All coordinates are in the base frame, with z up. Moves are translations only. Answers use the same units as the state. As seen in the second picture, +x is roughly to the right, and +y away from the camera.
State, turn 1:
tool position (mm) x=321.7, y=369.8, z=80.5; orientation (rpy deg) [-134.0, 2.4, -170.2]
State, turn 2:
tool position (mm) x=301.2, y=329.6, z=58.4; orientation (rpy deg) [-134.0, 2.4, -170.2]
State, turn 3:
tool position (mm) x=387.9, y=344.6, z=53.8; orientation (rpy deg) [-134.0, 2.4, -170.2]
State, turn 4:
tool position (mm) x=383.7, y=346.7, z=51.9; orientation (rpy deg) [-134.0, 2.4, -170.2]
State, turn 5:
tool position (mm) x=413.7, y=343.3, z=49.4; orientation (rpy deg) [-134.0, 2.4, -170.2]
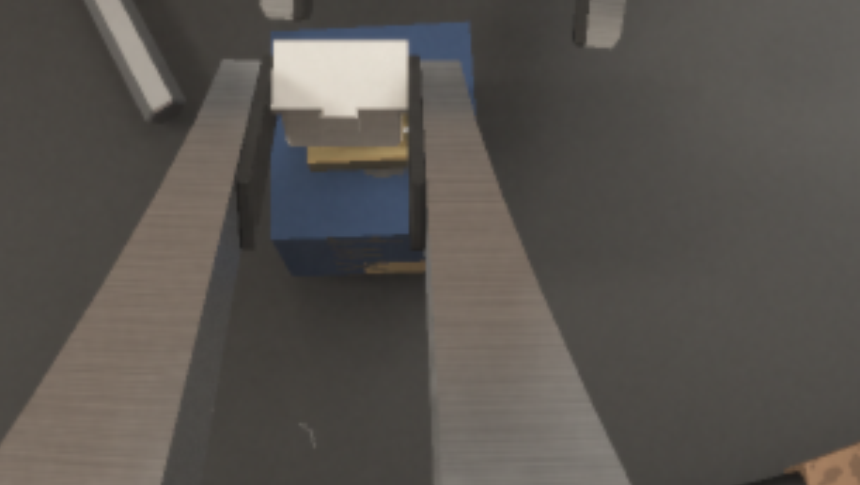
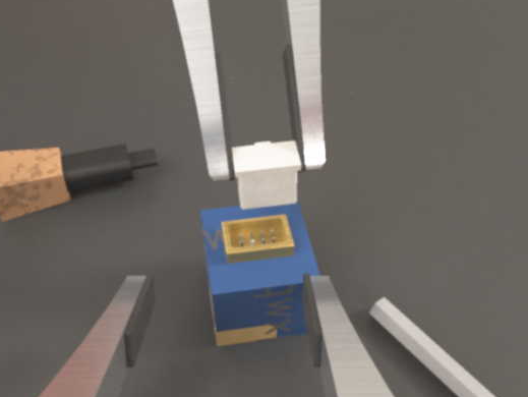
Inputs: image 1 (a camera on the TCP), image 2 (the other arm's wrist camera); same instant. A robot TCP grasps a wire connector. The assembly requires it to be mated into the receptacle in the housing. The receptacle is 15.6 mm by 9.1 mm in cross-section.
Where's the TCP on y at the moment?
343.3 mm
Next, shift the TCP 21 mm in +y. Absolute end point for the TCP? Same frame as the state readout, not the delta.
x=413.7, y=364.3, z=49.4
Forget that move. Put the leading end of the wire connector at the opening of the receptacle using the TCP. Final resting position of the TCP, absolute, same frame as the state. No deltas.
x=411.2, y=339.3, z=38.7
